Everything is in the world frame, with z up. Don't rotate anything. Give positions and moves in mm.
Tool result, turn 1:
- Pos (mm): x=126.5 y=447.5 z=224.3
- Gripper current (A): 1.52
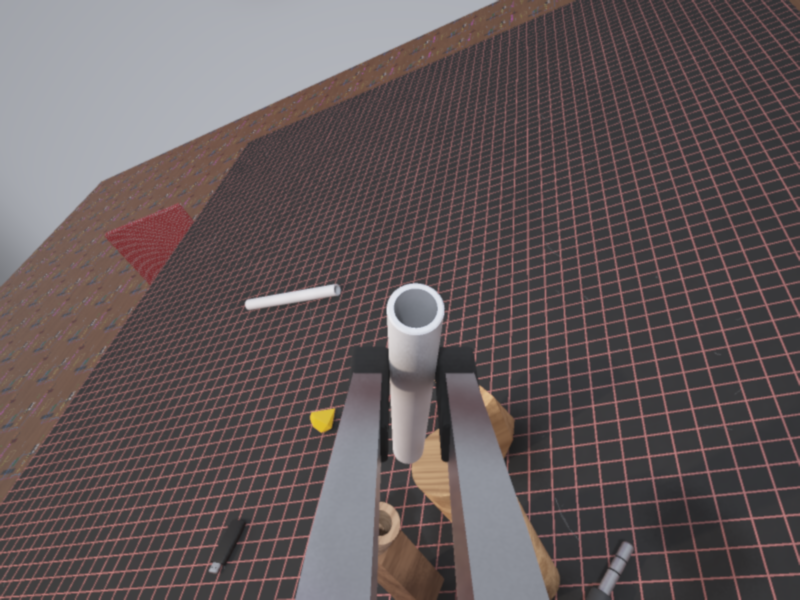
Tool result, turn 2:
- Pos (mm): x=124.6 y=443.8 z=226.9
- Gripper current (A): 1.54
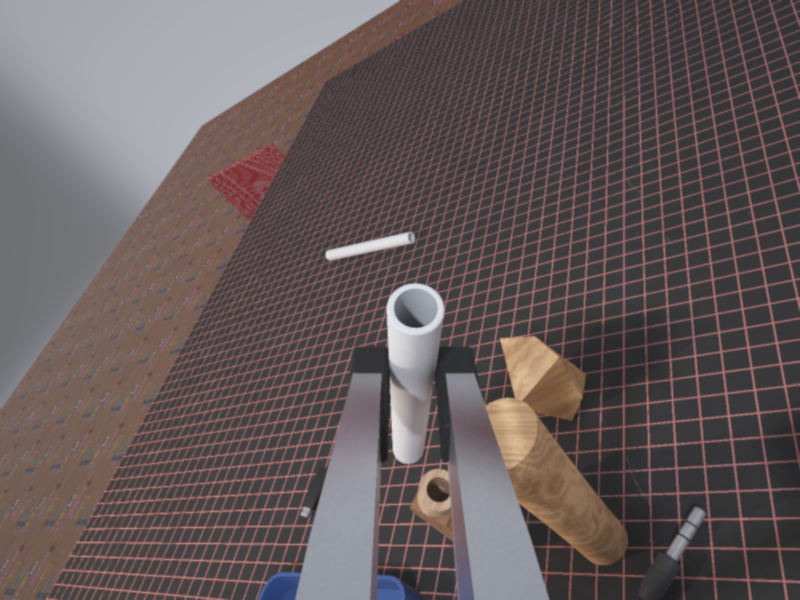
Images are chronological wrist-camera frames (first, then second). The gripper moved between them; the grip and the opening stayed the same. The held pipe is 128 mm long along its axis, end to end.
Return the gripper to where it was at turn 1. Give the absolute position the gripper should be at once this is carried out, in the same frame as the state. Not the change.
x=126.5 y=447.5 z=224.3
